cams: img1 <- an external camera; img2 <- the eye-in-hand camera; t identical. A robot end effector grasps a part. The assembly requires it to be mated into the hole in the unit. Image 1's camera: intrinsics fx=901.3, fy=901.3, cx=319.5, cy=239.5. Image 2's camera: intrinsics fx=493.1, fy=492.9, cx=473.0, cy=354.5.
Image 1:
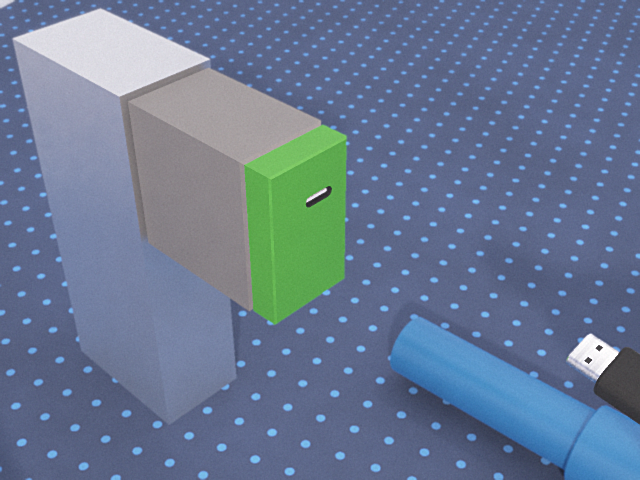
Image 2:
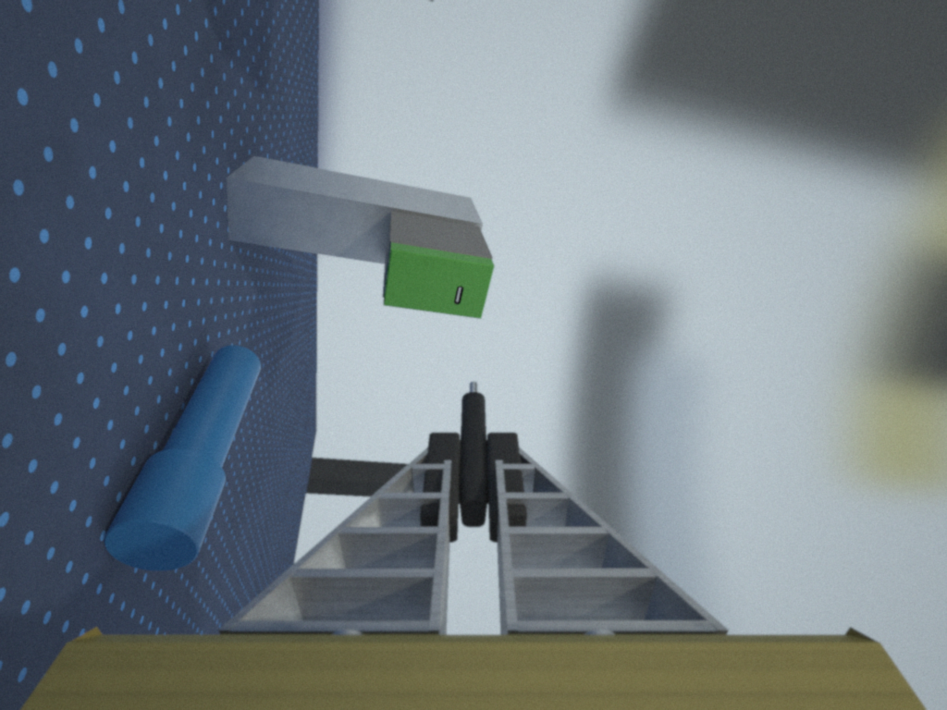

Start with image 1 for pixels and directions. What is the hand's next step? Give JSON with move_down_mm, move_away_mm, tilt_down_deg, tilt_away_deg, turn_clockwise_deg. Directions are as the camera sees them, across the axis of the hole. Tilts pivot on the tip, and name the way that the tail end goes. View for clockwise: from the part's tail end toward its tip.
{"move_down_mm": -2.0, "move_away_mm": -1.8, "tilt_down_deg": -5, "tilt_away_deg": -5, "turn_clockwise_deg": 12}

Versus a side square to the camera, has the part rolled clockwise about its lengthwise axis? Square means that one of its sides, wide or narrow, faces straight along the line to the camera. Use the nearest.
Yes

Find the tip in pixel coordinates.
[577, 347]

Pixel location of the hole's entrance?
[318, 196]

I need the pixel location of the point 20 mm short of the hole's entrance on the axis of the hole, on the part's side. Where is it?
[384, 231]

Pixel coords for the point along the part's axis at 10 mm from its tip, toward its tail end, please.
[623, 378]

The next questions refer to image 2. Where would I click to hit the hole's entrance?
[458, 295]

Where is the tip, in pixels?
[473, 392]

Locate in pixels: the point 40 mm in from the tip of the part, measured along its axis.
[473, 492]

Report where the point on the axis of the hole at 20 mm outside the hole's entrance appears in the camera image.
[464, 317]

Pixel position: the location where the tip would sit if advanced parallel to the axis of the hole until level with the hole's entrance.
[452, 294]

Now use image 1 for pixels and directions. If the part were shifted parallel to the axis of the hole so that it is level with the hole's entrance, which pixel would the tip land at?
[318, 206]

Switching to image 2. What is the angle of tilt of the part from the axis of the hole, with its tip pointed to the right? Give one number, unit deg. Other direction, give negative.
7

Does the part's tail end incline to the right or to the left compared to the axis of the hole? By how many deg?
Left, 7°
